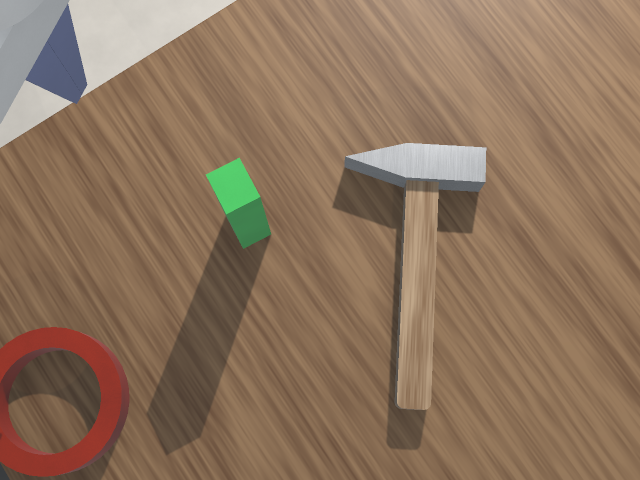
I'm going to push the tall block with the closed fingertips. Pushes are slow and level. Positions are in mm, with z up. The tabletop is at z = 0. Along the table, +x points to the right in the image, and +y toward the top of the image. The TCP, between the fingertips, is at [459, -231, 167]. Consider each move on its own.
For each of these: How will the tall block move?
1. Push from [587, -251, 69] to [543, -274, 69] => It starts to tip over.
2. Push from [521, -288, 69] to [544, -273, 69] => It starts to tip over.
